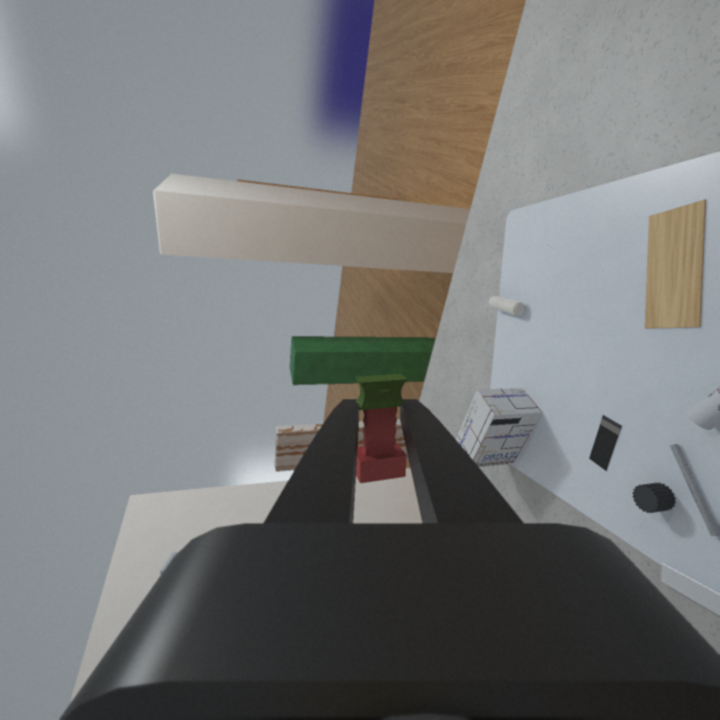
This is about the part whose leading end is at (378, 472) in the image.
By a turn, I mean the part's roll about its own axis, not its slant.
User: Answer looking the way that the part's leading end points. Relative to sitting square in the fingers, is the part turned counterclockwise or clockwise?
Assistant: Counterclockwise
